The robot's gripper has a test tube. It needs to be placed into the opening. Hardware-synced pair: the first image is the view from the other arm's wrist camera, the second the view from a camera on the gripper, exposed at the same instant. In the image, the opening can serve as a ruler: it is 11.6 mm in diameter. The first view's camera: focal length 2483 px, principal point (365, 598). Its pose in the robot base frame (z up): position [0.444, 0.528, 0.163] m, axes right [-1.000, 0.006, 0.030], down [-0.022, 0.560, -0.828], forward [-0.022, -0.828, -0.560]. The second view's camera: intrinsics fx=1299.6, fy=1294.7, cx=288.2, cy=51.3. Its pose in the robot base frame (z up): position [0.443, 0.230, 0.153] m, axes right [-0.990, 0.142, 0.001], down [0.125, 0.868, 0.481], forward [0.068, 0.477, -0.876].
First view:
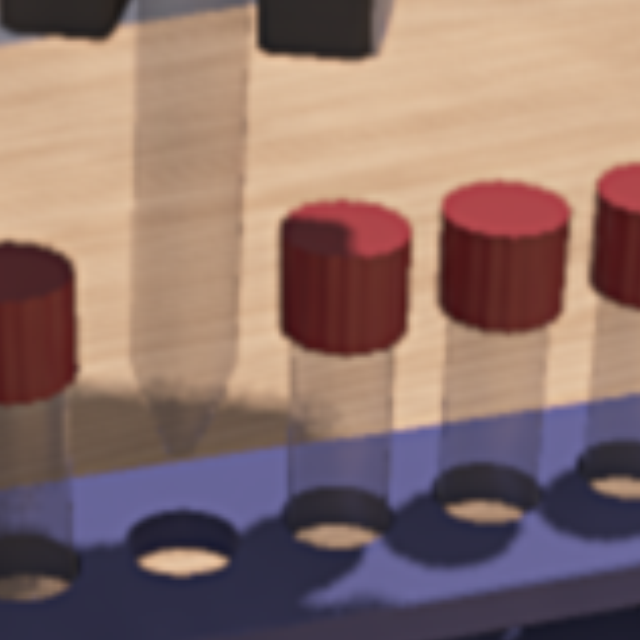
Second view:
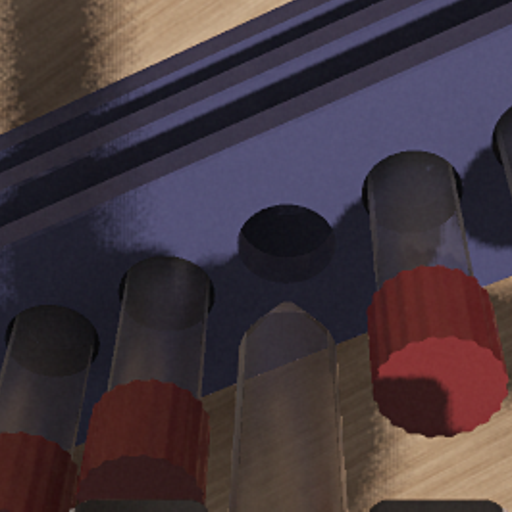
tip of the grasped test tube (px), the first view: (180, 453)
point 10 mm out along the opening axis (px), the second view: (286, 299)
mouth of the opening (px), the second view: (286, 244)
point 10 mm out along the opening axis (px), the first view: (181, 452)

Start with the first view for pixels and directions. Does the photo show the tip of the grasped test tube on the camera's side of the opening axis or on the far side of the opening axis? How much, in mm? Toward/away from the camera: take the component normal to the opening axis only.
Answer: camera's side, 1.2 mm

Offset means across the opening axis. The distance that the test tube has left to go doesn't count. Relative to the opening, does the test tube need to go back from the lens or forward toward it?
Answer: Back from the lens, 1.2 mm.
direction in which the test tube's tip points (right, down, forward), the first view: [-0.06, 0.92, 0.39]
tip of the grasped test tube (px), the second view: (287, 311)

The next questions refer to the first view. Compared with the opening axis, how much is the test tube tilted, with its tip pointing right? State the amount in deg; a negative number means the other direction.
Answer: -2

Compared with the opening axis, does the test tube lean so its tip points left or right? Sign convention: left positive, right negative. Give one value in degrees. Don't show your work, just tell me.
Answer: 2
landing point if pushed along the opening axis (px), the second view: (287, 252)

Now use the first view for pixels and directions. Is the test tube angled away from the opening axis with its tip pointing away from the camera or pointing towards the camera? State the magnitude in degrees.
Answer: towards, 11°

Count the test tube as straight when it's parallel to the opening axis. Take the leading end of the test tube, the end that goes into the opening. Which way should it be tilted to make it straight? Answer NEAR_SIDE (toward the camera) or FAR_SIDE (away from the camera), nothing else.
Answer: FAR_SIDE
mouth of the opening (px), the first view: (182, 540)
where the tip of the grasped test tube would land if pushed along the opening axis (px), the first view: (181, 546)
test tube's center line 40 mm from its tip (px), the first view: (193, 32)
